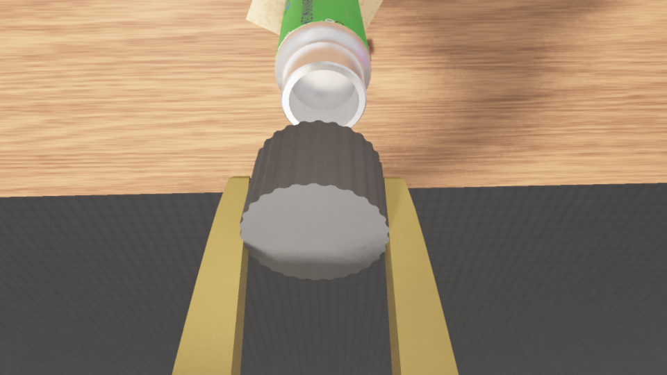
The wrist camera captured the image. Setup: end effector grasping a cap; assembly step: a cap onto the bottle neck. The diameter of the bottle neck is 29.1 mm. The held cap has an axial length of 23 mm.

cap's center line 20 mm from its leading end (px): (315, 228)
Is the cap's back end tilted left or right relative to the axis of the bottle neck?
left
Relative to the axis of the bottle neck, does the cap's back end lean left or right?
left
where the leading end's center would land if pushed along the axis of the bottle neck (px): (318, 105)
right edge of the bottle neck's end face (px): (365, 102)
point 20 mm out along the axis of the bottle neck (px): (324, 138)
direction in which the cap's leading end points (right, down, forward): [0.02, -0.69, 0.73]
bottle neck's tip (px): (323, 102)
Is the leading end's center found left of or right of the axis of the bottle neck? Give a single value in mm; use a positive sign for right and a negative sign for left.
-2
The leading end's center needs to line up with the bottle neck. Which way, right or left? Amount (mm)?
right, 2 mm
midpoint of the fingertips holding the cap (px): (317, 180)
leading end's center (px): (318, 173)
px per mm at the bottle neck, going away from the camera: 2.6
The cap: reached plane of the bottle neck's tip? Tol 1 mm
no
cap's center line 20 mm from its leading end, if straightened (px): (318, 229)
